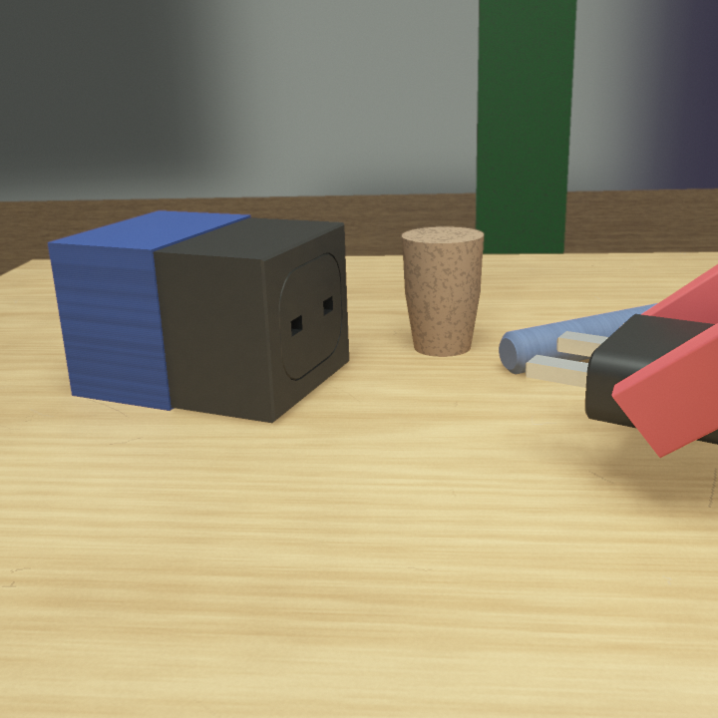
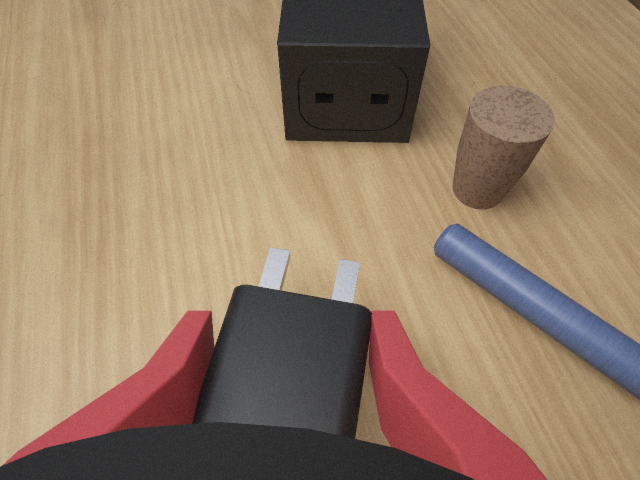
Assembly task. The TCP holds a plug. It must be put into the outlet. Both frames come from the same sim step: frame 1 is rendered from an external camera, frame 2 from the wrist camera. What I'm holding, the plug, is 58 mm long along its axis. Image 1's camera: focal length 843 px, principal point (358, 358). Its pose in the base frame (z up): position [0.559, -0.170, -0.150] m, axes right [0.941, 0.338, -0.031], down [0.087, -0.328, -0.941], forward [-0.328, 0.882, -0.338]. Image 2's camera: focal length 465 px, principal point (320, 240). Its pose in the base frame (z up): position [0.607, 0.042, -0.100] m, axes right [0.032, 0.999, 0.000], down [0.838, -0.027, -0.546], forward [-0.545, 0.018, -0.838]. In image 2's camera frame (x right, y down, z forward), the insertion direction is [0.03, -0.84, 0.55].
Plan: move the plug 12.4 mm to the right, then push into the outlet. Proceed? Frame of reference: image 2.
No. Tilt the plug's back end 10° to the right, pivoting on its tip. Then make that move, and push it straight in.
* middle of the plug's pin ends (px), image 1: (545, 352)
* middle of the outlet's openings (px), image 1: (313, 315)
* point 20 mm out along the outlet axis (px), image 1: (372, 321)
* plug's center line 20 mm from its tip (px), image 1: (621, 365)
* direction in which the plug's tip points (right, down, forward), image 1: [-0.84, -0.16, 0.52]
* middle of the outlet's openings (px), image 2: (352, 98)
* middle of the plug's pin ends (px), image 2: (314, 256)
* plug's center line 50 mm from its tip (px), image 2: (276, 421)
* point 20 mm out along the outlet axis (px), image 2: (352, 134)
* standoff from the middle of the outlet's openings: 74.2 mm
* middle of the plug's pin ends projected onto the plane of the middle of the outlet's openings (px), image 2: (321, 98)
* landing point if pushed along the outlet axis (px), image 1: (294, 326)
